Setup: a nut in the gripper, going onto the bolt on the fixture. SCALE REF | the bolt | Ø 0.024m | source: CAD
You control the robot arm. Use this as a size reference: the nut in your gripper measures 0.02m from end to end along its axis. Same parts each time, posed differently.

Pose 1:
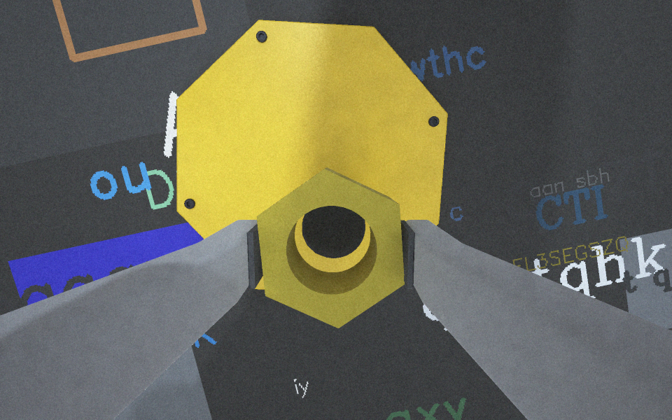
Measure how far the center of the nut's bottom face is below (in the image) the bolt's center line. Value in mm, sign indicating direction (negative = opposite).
0
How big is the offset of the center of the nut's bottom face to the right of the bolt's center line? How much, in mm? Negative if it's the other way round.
0
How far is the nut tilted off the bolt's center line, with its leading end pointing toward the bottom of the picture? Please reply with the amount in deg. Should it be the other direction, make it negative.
0
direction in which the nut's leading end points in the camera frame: [-0.02, -0.12, 0.99]
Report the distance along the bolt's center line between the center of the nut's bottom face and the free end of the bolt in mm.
Unclear from nearly end-on: probably 11 to 25 mm. A side view would settle it.

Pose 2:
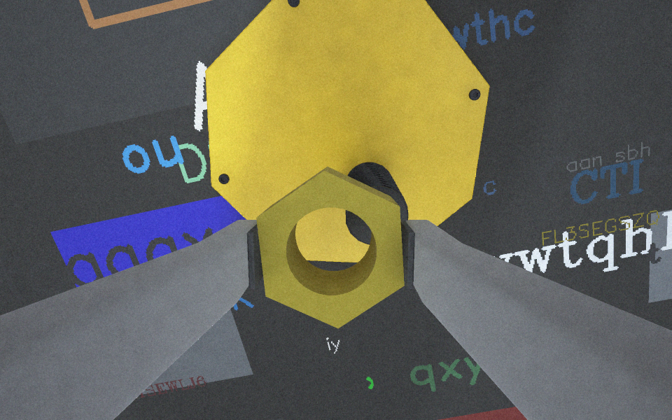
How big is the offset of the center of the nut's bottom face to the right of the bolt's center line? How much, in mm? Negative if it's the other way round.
-16
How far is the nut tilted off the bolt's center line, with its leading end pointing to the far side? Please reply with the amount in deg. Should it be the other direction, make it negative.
8
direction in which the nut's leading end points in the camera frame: [0.00, -0.16, 0.99]
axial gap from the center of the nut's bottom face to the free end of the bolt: 17 mm

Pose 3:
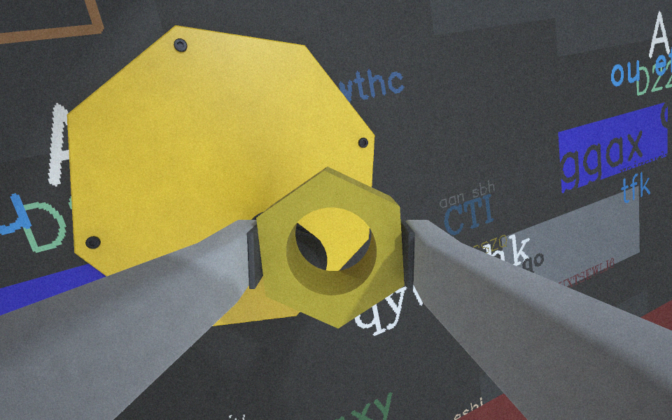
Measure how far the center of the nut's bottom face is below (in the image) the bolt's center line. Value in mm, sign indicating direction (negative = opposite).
-13
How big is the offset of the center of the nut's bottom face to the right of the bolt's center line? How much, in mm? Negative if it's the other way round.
9
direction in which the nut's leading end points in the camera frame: [0.00, -0.16, 0.99]
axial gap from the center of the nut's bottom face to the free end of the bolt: 12 mm

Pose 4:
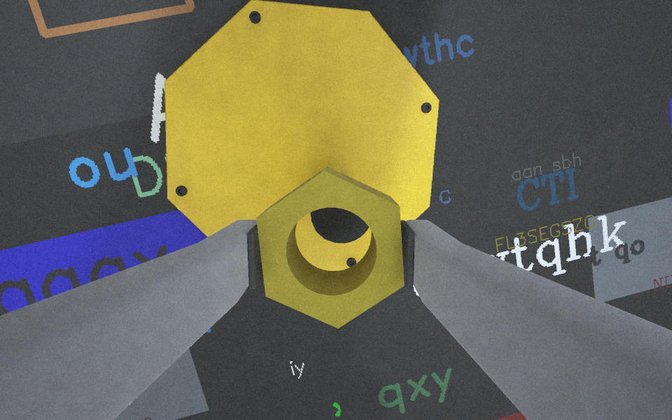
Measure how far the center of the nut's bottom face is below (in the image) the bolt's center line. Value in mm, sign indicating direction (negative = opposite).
3
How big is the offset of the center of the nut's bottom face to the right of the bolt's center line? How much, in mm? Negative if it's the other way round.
-5
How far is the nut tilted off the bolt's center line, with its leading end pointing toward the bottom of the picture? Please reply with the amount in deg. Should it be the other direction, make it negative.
1
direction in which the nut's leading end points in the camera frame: [0.00, -0.16, 0.99]
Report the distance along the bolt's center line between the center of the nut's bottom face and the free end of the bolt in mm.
Unclear from nearly end-on: probably 14 to 29 mm. A side view would settle it.

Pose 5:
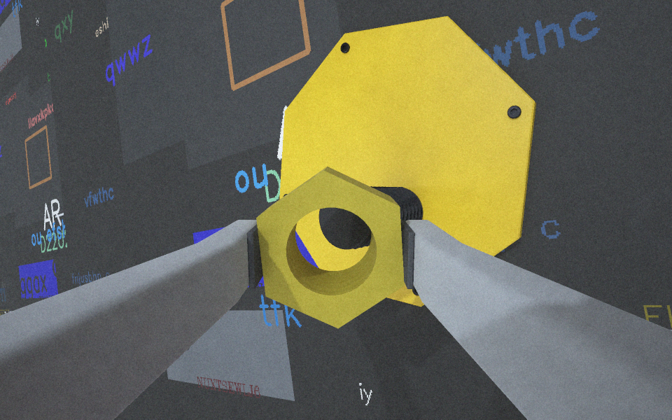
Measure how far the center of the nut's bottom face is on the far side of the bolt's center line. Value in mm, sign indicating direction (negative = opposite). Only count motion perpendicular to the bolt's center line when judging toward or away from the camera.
-4
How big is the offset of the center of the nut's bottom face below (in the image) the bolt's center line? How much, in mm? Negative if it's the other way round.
5
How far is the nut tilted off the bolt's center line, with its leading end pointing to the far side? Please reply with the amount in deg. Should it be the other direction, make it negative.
32
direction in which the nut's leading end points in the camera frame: [0.00, -0.16, 0.99]
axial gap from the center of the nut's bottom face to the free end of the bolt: 14 mm

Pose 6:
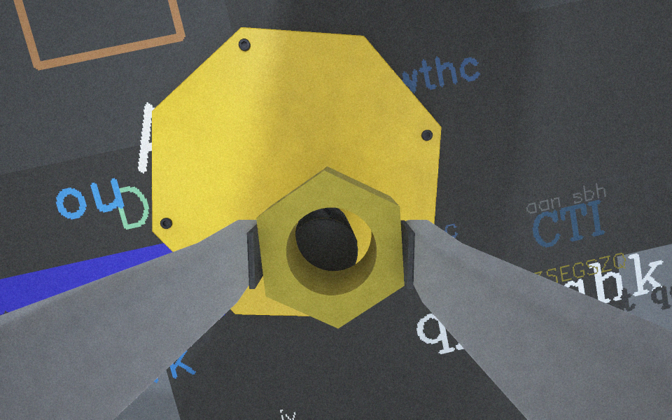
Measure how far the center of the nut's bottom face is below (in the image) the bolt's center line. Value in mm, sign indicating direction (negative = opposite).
-6
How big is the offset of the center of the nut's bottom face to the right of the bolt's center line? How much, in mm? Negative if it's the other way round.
3
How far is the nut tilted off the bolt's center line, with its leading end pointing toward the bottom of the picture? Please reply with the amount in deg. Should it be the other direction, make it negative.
-3
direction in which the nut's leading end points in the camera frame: [0.00, -0.16, 0.99]
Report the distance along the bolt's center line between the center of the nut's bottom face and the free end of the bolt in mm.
Unclear from nearly end-on: probably 0 to 13 mm. A side view would settle it.
